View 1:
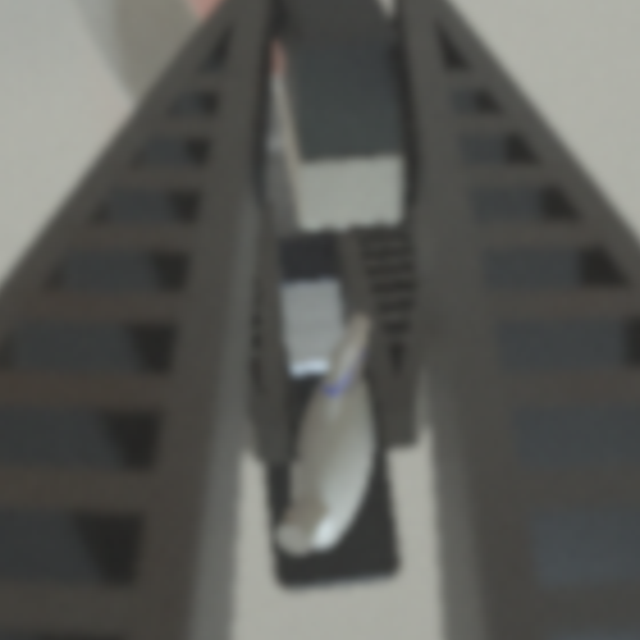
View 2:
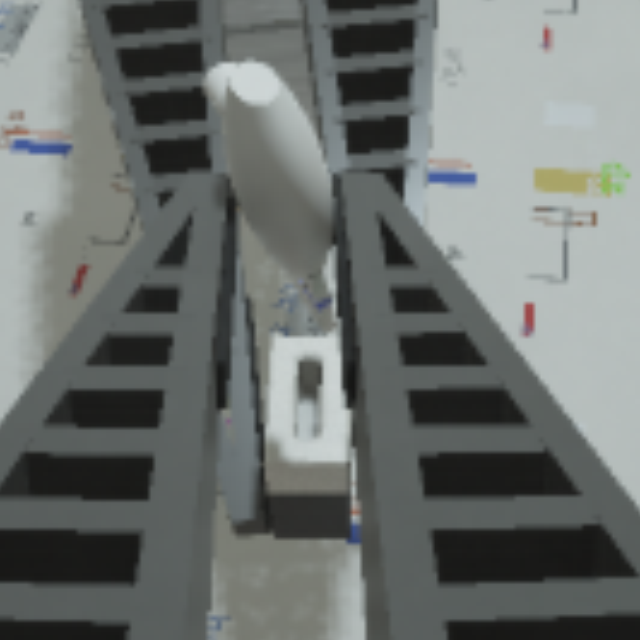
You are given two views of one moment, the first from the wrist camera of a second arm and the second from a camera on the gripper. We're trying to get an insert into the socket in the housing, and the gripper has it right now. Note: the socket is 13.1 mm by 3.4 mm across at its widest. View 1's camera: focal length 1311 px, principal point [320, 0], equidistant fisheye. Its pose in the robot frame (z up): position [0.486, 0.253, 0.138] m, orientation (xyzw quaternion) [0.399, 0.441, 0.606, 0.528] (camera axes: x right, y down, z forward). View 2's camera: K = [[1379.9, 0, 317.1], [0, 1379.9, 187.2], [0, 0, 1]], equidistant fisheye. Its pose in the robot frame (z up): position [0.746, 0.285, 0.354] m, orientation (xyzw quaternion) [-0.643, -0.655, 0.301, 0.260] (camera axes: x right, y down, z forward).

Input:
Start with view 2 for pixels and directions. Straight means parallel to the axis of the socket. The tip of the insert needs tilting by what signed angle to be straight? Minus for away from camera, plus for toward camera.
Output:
-4°
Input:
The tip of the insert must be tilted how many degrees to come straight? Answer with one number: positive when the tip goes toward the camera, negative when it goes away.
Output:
-4°
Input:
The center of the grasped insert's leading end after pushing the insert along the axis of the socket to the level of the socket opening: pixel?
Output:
[319, 413]
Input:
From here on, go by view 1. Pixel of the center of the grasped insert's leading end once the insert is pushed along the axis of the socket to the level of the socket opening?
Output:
[347, 168]
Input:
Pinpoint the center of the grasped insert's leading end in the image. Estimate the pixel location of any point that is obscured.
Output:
[349, 334]
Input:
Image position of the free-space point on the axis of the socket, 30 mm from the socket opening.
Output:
[340, 371]
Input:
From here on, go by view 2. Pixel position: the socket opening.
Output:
[308, 396]
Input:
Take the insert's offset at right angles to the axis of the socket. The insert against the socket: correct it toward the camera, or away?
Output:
away
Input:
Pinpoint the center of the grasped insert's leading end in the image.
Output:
[311, 301]
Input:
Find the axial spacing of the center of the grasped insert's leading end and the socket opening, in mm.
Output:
26.0
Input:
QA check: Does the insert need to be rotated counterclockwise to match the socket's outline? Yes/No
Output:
No
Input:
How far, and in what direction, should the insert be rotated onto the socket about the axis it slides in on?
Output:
27 degrees clockwise
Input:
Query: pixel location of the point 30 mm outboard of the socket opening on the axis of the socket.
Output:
[297, 264]
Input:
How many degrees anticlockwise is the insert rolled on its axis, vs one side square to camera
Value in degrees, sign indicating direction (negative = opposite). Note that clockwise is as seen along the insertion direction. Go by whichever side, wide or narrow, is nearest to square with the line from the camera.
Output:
14
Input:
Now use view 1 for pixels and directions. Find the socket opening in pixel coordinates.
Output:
[337, 180]
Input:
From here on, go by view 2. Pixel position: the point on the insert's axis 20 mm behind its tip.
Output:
[281, 187]
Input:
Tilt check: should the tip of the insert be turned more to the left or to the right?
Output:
left
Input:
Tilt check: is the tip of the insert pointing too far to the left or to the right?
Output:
right
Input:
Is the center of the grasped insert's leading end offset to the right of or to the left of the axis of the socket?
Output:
Right
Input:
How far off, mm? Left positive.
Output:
-1.3 mm
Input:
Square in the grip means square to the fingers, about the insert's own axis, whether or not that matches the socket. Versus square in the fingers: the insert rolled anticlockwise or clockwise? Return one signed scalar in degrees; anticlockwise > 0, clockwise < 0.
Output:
24
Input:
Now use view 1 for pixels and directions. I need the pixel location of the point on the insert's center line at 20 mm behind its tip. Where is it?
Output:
[333, 450]
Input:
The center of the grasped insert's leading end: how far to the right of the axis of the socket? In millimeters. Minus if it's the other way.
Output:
1.2
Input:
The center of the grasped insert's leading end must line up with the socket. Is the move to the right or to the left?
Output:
Left
